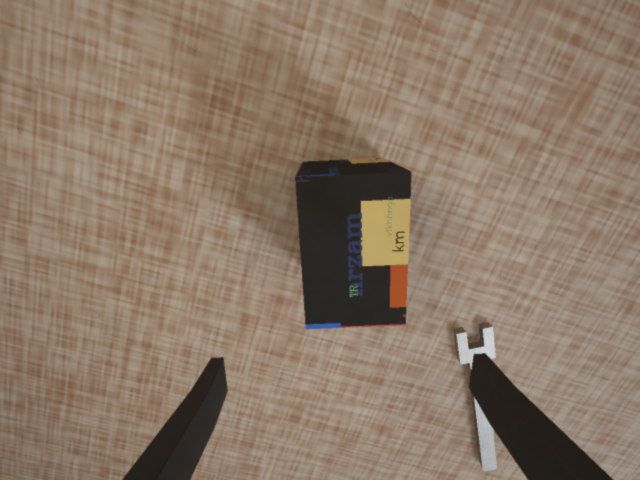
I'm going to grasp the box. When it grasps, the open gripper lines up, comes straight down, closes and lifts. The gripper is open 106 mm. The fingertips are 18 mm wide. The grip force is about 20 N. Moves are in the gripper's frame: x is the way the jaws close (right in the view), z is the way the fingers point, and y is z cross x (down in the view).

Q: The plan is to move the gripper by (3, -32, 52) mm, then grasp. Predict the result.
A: The fingers miss it, and close on air.
